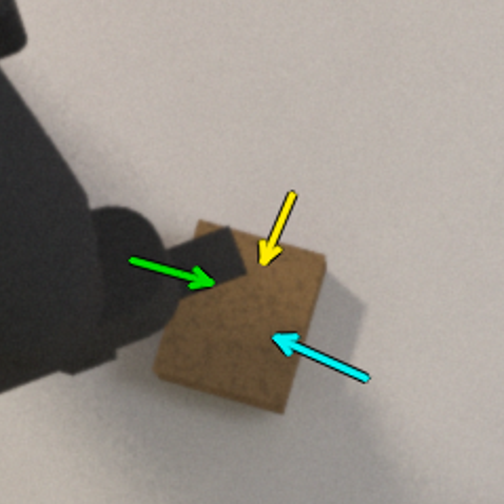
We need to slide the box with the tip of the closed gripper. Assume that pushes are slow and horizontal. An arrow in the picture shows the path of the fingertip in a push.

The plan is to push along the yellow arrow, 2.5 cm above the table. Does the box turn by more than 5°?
No.

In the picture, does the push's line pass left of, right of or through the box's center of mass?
Through it

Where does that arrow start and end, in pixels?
From (292, 194) to (263, 261)
